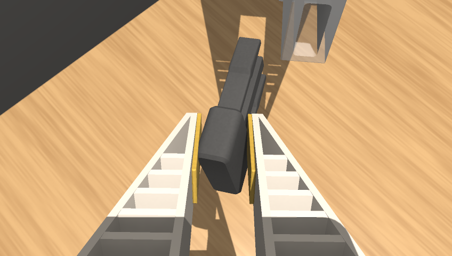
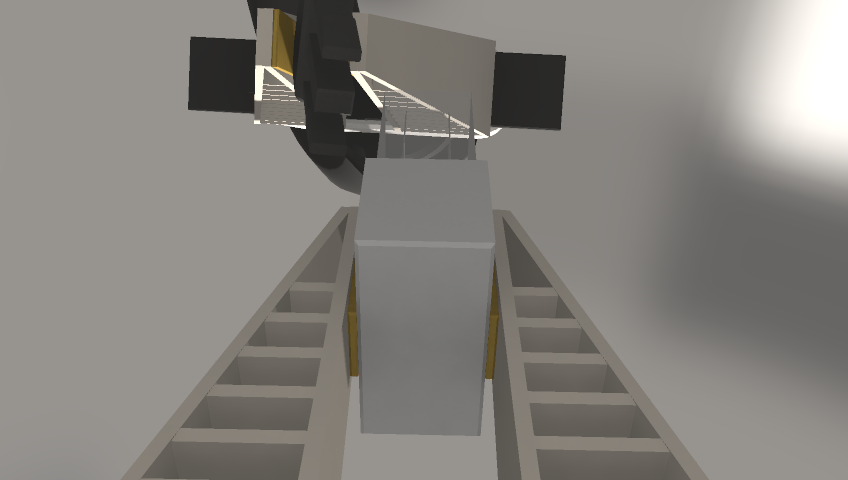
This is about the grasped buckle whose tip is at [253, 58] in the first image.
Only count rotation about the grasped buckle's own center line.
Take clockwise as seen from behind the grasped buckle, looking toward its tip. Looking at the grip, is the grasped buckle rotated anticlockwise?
yes
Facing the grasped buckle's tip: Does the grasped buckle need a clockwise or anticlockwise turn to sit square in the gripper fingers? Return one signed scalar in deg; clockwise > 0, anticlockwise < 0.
-10
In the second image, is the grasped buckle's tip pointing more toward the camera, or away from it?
toward
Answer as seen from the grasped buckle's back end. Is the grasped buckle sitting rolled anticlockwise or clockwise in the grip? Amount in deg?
anticlockwise, 10°
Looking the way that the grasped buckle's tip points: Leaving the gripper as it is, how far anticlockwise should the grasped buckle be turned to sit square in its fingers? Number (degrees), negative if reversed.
-10
